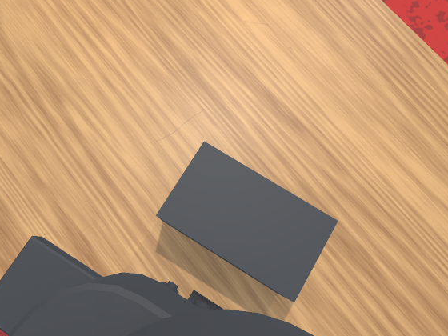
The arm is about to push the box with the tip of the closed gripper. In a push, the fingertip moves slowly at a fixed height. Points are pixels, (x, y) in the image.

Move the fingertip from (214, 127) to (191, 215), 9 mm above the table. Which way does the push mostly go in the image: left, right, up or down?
down

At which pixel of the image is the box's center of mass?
(242, 221)

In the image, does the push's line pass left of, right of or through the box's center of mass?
Left of it

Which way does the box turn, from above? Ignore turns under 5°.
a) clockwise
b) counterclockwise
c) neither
b
